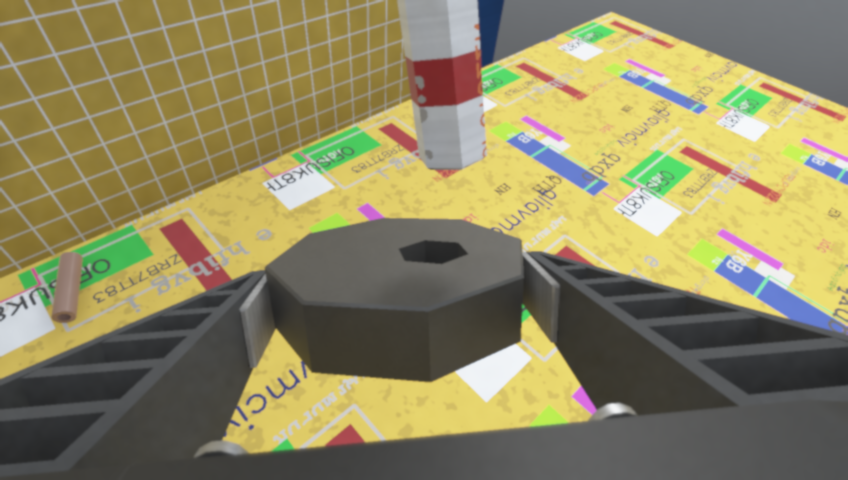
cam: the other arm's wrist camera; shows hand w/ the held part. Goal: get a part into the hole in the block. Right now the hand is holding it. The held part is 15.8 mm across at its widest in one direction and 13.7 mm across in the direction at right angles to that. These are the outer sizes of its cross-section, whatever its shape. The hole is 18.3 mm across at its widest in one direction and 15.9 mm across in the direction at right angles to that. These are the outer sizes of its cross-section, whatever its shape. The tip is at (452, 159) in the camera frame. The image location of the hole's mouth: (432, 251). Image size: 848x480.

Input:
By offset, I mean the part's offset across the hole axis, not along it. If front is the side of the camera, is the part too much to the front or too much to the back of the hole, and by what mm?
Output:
Too much to the front, 3 mm.

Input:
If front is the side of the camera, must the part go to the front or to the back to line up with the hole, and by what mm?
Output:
To the back, 3 mm.

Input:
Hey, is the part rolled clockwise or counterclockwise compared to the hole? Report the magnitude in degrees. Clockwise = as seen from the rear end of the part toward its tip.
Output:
0°

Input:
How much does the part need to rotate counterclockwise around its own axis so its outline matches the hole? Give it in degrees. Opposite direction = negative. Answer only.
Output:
0

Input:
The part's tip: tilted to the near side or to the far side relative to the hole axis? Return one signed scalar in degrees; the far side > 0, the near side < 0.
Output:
11

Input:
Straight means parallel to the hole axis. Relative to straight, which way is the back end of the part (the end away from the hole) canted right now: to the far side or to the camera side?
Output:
Camera side
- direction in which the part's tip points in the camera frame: [0.13, 0.85, 0.51]
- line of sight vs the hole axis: 70°

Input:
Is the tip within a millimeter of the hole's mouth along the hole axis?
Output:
no
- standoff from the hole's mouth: 23 mm
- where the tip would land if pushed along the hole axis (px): (453, 254)
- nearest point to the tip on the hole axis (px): (429, 158)
